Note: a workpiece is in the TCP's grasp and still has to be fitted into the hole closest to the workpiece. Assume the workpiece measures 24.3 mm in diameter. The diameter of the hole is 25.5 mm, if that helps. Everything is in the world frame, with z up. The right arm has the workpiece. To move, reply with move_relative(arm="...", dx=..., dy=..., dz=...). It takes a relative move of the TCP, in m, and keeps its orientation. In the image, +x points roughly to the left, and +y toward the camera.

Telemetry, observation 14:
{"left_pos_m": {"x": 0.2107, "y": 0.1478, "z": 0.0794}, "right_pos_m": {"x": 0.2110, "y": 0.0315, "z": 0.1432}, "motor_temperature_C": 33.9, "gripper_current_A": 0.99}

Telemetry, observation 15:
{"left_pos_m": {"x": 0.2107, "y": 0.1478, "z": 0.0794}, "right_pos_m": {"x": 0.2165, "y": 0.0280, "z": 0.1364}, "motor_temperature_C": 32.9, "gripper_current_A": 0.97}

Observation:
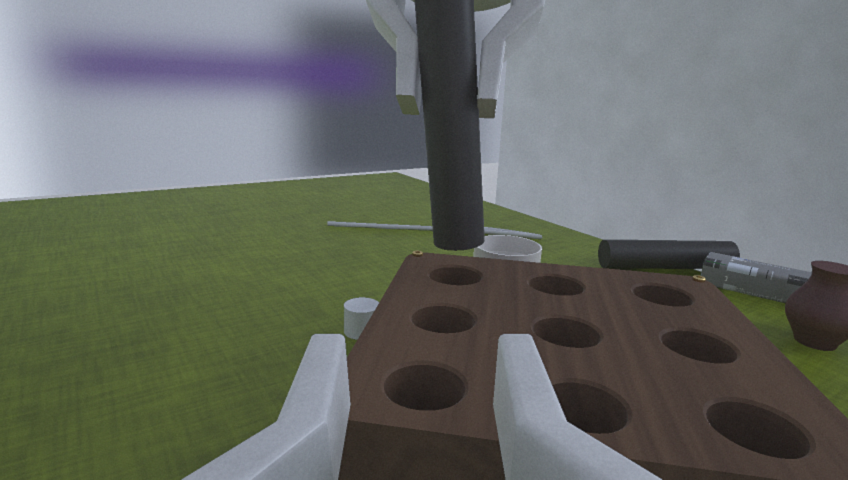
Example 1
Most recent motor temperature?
32.9 C
